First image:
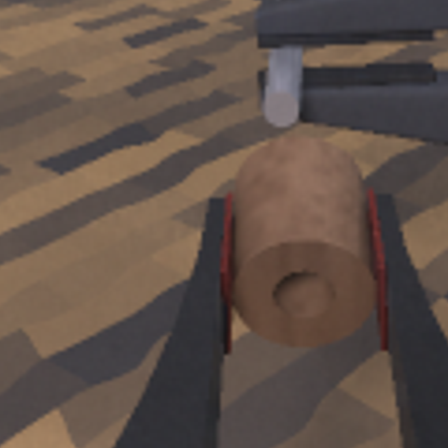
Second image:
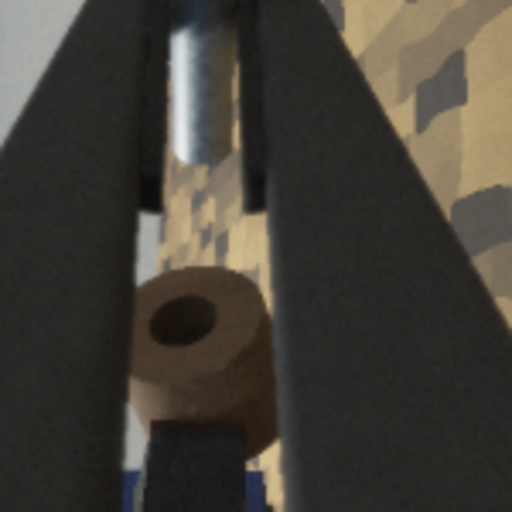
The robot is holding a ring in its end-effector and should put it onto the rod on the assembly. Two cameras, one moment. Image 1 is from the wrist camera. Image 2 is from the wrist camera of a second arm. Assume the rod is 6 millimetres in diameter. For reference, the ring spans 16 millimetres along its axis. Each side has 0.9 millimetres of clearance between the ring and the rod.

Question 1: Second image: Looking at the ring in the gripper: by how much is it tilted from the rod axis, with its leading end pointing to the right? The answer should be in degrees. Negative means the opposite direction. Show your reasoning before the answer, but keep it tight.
Leading end at (183, 320)
10 mm back along its center line: (207, 378)
If it were straight, that would be at (184, 375)
The difference has a component of 22.9 px to the right
At about 8.92 px/mm, that's 22.9 / 8.92 = 2.6 mm
Its rear end leans asin(2.6 / 10) = 15° that way, so its leading end points to the left
So: -15
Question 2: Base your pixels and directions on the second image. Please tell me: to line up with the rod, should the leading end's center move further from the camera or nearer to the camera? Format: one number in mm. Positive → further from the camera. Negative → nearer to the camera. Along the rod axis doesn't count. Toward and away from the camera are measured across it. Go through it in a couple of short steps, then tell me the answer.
The second image: leading end at (183, 320), rod at (203, 145)
The first image: leading end at (299, 185), rod at (281, 109)
Let g be the gap along the axis, d the offset away from the second image's camera, and s the offset to the right in the second image
s ≈ -2.2 mm
In the second image it looks 19.5 mm out along the axis: 0.74 g - 0.67 d - 0.01 s = 19.5
In the first image it looks 3.6 mm across the axis (right is positive): -0.99 d + 0.13 s = 3.6
Solving: g = 22.8 mm, d = -3.9 mm
So: 3.9
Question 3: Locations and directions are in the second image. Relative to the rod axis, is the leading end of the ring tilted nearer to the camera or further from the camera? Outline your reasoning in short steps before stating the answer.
Leading end at (183, 320)
10 mm back along its center line: (207, 378)
If it were straight, that would be at (184, 375)
The difference has a component of 4.9 px nearer to the camera
At about 6.76 px/mm, that's 4.9 / 6.76 = 0.7 mm
Its rear end leans asin(0.7 / 10) = 4° that way, so its leading end points further from the camera
So: Further
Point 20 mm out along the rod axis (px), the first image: (273, 187)
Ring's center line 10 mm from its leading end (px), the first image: (302, 251)
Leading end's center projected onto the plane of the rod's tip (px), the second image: (180, 172)
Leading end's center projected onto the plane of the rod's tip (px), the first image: (304, 96)
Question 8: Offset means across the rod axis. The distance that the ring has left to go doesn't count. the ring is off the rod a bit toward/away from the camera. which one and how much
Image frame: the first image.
toward, 2.6 mm
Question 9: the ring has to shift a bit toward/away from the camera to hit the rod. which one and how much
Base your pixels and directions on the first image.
away, 2.6 mm
